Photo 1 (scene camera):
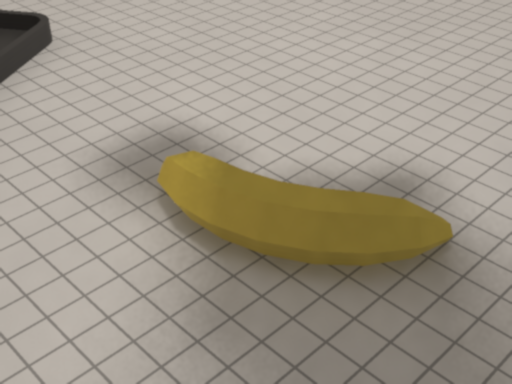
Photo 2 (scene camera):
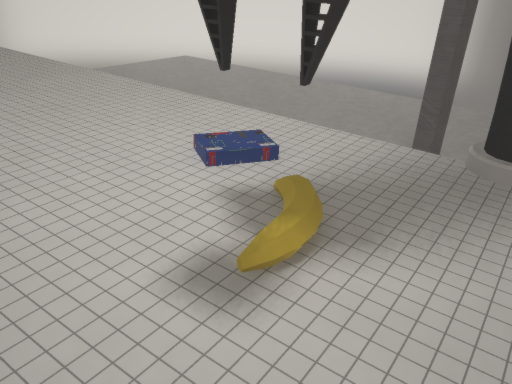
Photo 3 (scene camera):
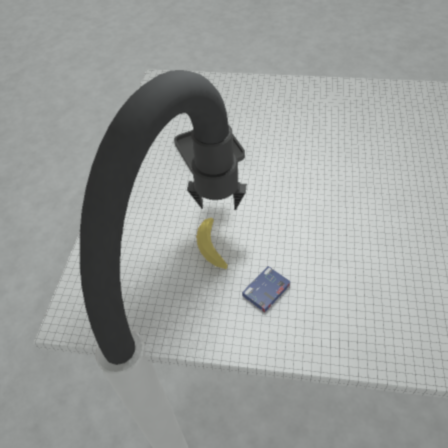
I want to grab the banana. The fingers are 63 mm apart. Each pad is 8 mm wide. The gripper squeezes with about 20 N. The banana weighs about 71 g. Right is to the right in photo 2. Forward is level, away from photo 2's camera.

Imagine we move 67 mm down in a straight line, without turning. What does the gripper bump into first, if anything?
Nothing
